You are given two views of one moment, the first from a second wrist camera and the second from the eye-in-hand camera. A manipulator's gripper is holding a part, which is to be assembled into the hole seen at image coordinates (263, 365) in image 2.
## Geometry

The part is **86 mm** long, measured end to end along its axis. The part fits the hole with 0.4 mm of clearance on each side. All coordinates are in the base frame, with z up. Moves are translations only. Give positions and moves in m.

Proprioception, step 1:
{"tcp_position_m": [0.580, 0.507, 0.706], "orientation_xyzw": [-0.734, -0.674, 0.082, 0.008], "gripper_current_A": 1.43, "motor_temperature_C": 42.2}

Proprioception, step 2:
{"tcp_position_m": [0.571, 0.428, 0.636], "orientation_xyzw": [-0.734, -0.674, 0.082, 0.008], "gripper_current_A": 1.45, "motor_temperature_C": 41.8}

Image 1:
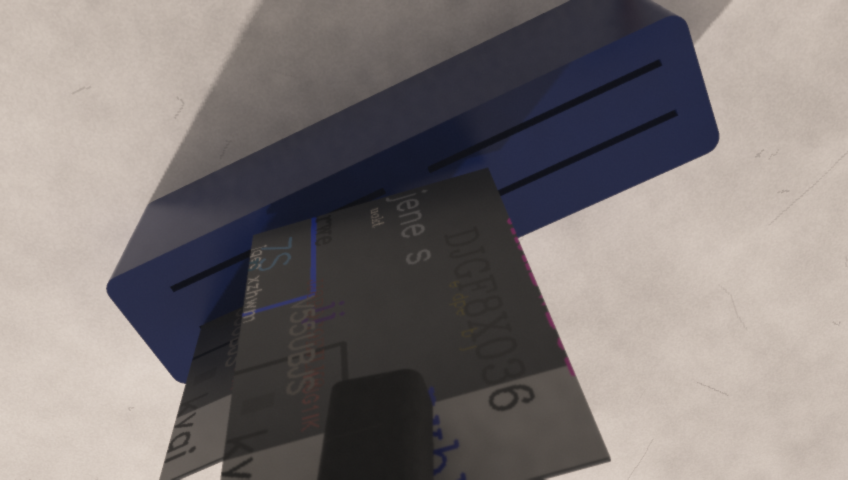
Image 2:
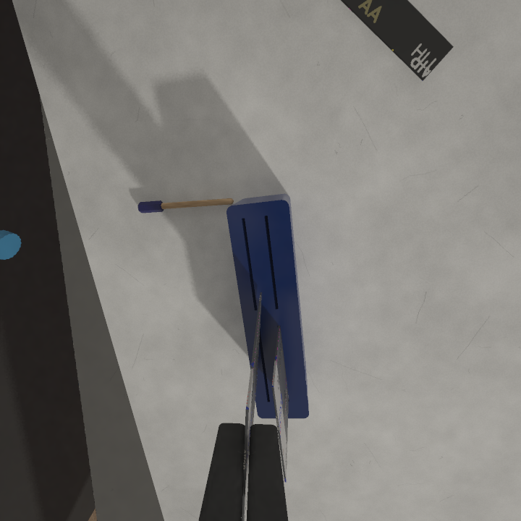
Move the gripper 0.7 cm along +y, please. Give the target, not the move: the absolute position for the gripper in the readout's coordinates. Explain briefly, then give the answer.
Now at [0.571, 0.428, 0.636]
Move by [0.000, 0.007, 0.000]
x: 0.571 + 0.000 = 0.571
y: 0.428 + 0.007 = 0.435
z: 0.636 + 0.000 = 0.636
Final answer: [0.571, 0.435, 0.636]
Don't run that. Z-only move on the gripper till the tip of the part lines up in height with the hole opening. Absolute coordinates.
[0.571, 0.428, 0.634]
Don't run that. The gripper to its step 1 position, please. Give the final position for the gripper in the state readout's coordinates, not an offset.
[0.580, 0.507, 0.706]
